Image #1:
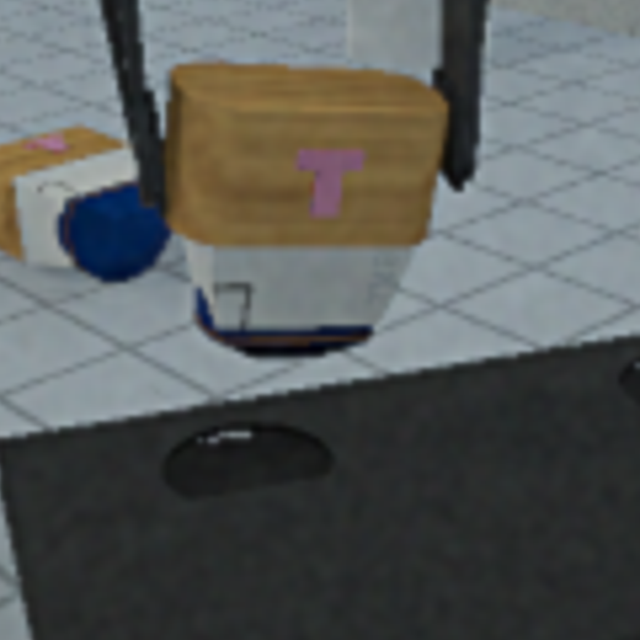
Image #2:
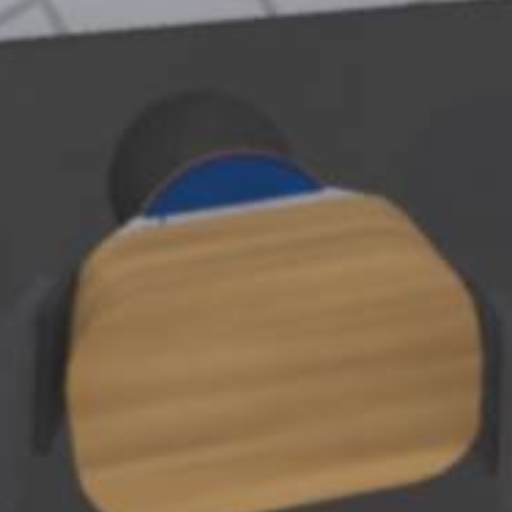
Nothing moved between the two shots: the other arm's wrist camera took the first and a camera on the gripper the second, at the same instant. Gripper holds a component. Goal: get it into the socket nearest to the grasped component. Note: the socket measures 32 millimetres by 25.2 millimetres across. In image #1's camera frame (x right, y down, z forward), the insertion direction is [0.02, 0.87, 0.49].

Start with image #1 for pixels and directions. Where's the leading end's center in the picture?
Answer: (280, 349)
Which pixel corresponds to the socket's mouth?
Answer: (247, 463)
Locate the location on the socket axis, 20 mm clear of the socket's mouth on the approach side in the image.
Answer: (241, 368)
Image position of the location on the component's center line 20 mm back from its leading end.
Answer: (292, 244)
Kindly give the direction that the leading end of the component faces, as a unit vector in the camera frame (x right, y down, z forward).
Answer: [-0.13, 0.87, 0.47]
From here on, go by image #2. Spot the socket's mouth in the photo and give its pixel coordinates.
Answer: (202, 183)
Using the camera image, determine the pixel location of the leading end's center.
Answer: (235, 245)
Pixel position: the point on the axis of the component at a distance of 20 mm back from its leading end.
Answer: (251, 296)
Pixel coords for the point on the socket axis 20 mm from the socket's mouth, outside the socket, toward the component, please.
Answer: (192, 217)
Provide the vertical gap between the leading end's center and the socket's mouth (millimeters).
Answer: 24.3
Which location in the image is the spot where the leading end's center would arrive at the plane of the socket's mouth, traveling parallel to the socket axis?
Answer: (241, 201)
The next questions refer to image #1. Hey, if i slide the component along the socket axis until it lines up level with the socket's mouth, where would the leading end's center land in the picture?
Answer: (286, 466)
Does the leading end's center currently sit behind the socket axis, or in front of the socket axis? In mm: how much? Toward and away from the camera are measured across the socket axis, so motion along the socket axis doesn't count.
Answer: 2.0 mm in front
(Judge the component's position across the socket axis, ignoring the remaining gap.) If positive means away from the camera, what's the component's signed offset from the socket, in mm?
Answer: -2.0 mm
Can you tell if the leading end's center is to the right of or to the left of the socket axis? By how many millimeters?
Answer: 7.1 mm right
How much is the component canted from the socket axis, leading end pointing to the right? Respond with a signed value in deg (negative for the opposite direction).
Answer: -8.7
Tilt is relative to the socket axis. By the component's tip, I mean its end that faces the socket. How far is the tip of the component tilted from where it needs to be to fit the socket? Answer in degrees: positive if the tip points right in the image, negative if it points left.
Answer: -8.7°
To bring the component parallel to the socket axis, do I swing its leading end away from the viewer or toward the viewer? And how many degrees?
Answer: 0.1° away
